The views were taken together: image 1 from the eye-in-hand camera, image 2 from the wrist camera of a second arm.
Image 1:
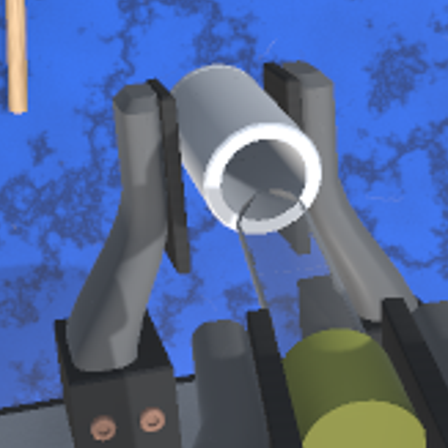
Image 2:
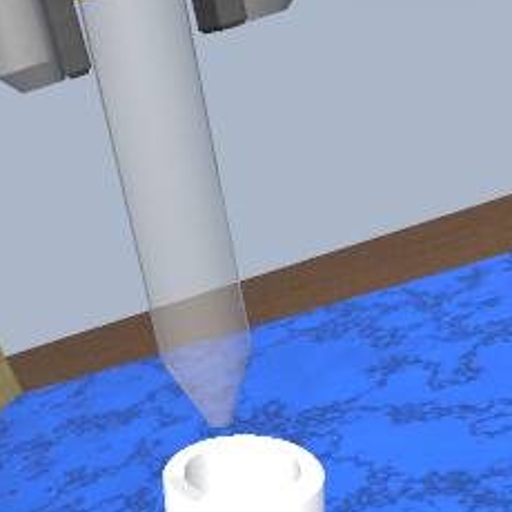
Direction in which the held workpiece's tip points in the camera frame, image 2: [0.25, 0.90, 0.35]
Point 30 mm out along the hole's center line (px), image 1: (339,279)
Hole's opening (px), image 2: (241,469)
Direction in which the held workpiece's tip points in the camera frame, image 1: [-0.02, -0.33, 0.94]
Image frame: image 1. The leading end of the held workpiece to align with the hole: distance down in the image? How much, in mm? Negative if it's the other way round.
0.2
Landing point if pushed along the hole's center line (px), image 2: (223,469)
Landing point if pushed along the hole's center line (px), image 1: (250,180)
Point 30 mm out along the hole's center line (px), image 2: (232,205)
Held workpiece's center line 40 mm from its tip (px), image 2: (141,47)
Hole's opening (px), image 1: (263,180)
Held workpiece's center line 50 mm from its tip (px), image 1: (343,403)
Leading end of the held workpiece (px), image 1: (262,197)
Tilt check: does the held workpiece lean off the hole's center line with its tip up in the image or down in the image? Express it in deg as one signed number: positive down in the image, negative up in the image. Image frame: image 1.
1
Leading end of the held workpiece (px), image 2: (221,422)
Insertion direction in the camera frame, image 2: [0.11, 0.92, 0.38]
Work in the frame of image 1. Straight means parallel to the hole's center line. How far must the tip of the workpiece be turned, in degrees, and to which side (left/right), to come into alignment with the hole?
8 degrees, left
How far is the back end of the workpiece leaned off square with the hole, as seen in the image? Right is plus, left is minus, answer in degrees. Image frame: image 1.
-8°
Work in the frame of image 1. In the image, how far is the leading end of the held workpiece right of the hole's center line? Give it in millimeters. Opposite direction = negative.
-2.0
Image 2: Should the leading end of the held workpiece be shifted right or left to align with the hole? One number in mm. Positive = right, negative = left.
2.1
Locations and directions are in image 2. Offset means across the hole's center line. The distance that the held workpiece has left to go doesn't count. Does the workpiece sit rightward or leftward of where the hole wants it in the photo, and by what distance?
Leftward, 2.1 mm
